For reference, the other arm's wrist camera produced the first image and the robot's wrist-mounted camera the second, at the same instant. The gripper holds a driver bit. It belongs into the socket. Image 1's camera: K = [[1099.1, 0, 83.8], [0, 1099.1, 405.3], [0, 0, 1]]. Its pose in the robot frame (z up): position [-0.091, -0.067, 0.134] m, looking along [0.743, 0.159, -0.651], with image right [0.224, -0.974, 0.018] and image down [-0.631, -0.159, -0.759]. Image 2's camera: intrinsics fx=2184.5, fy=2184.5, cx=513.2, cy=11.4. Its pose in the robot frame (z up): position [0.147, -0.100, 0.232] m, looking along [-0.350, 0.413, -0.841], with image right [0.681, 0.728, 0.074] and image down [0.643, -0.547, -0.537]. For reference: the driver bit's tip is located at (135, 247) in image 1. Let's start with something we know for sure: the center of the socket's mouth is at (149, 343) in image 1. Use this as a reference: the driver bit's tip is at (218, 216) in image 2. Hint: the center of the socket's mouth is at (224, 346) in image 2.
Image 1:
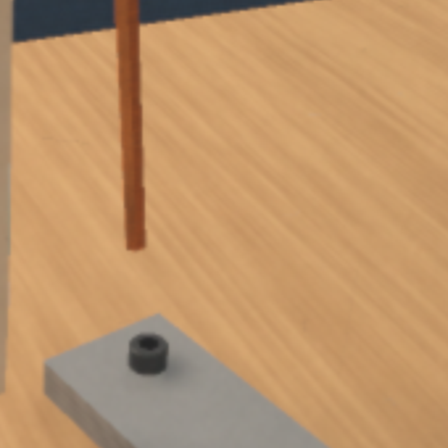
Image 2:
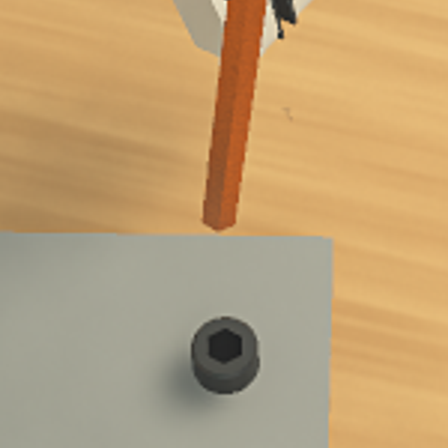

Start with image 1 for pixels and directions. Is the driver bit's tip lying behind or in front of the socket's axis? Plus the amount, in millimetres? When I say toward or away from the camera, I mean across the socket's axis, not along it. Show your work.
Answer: Image 1: leading end at (135, 247), socket at (149, 343)
Image 2: leading end at (218, 216), socket at (224, 346)
Let g be the gap along the axis, d the offset away from image 1's camera, and s the offset to the right in image 1
s ≈ -3.4 mm
In image 1 it looks 15.9 mm out along the axis: 0.8 g + 0.6 d + 0.01 s = 15.9
In image 2 it looks 12.9 mm out along the axis: 0.41 g - 0.67 d - 0.62 s = 12.9
Solving: g = 21.9 mm, d = -2.7 mm
Answer: 2.7 mm in front
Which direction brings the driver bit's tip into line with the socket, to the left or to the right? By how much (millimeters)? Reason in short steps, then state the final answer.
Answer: Leading end at (135, 247), socket at (149, 343)
Gap along the axis ≈ 22.1 mm
Pushed straight in, it lands at (129, 351)
Its miss has a component of 18.7 px to the left
Scale that way ≈ 5.53 px/mm
Offset = 18.7 / 5.53 = 3.4 mm
Answer: 3.4 mm right
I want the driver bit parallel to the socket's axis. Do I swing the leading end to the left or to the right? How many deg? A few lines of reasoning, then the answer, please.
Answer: Leading end at (135, 247)
30 mm back along its center line: (128, 70)
If it were straight, that would be at (145, 75)
The difference has a component of 16.9 px to the left
At about 6.67 px/mm, that's 16.9 / 6.67 = 2.5 mm
Its tail end leans asin(2.5 / 30) = 5° that way, so its leading end points to the right
Answer: 5° left
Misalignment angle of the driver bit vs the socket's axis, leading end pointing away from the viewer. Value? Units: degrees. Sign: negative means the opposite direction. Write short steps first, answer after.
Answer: If it were straight, the driver bit would be seen about 58° from end-on
It's seen about 61° from end-on
Its tail end leans 61 - 58 = 3° away from the viewer, so its leading end points toward the viewer
Answer: -3
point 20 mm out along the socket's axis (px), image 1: (155, 249)
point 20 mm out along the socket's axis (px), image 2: (217, 264)
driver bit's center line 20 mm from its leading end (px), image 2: (232, 113)
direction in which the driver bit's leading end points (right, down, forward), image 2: [-0.17, 0.55, 0.81]
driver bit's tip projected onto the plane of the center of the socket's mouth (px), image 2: (226, 309)
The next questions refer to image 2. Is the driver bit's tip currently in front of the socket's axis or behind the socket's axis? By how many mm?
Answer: 4.3 mm behind
